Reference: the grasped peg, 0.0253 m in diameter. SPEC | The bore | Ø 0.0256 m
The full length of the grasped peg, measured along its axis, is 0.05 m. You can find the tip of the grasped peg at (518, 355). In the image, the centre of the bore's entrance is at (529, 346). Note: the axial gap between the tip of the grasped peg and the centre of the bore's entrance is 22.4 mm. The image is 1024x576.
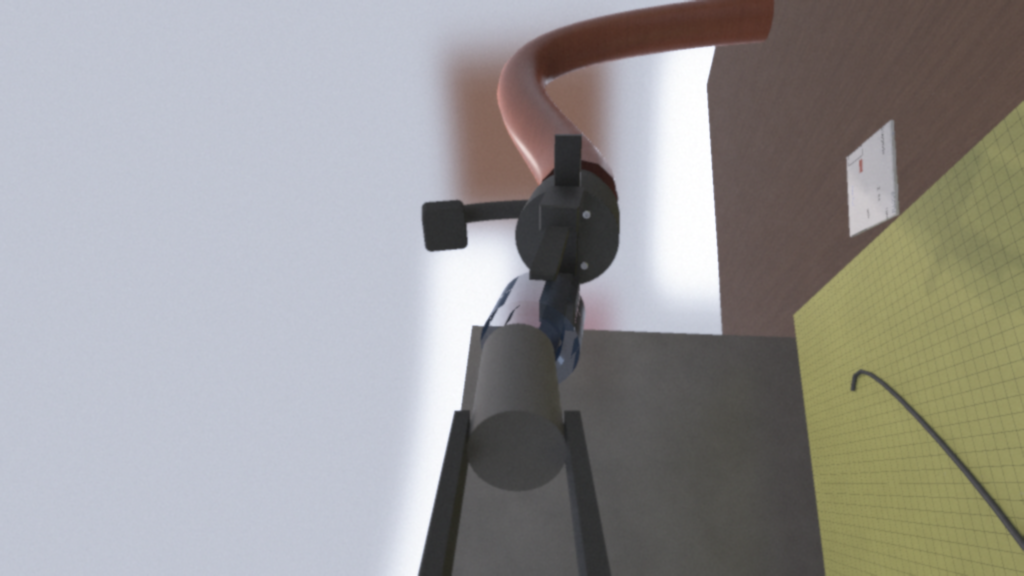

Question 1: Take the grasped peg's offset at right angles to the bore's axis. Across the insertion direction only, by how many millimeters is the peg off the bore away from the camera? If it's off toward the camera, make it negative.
-9 mm

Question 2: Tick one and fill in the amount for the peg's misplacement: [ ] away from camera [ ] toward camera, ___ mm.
Toward camera, 9 mm
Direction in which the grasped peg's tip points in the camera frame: [0.02, -0.36, 0.93]
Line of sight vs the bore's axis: 32°

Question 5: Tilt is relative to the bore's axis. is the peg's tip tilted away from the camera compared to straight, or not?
yes

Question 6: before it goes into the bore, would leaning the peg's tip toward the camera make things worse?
no
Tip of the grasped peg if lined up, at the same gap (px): (518, 377)
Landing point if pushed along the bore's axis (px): (529, 326)
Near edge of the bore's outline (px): (538, 320)
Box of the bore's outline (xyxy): [498, 318, 560, 374]
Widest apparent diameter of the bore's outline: 64 px
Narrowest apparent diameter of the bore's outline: 54 px

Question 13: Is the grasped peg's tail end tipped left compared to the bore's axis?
No

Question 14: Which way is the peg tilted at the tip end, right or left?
Left
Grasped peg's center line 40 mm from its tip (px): (517, 428)
